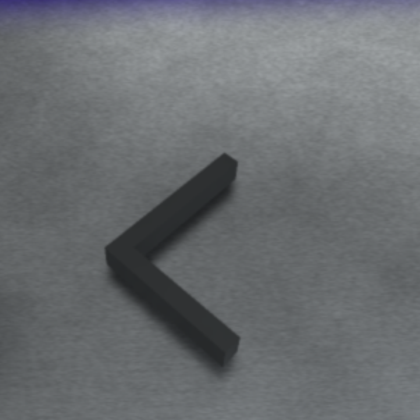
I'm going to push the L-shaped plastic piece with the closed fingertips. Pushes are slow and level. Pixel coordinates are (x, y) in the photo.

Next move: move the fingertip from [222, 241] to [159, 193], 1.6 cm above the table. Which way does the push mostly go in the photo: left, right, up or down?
left

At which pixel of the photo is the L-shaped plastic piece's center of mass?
[175, 248]

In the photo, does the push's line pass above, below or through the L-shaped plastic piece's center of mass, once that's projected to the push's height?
Above it

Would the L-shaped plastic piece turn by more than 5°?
Yes.
